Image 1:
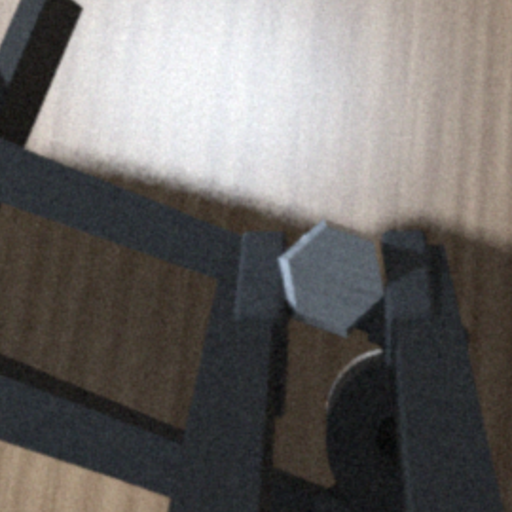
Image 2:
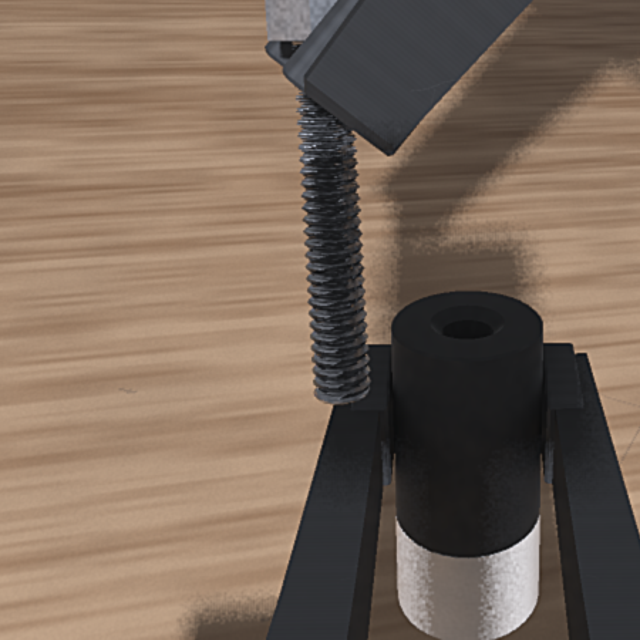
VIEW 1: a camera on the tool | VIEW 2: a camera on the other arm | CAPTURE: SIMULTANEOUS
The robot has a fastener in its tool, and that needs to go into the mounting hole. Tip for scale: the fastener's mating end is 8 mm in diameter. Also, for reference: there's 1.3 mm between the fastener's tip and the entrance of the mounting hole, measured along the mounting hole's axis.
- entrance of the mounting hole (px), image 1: (403, 440)
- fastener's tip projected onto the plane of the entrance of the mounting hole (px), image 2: (342, 401)
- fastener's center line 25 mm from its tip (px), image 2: (332, 218)
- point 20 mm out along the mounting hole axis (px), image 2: (467, 207)
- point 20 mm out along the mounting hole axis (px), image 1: (412, 455)
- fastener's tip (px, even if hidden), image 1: (299, 286)

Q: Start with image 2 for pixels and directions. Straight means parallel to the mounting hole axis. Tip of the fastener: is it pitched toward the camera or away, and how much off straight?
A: Toward, 6°
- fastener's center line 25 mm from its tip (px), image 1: (312, 283)
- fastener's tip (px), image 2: (342, 393)

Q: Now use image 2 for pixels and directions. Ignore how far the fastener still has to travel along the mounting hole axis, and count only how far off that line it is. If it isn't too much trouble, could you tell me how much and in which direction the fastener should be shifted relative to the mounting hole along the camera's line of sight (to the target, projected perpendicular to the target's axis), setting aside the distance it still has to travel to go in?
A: 23 mm away from the camera

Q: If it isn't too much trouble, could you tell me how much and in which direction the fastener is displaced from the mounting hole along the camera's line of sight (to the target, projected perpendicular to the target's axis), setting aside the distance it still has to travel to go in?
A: 23 mm toward the camera
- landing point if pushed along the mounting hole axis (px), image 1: (299, 286)

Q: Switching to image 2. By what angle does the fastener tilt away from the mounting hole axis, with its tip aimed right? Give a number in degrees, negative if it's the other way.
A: 1
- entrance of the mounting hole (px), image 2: (467, 321)

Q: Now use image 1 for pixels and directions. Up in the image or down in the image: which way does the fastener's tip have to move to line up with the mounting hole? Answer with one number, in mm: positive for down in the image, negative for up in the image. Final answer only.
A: 24

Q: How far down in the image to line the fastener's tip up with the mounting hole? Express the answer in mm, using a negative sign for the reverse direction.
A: 24
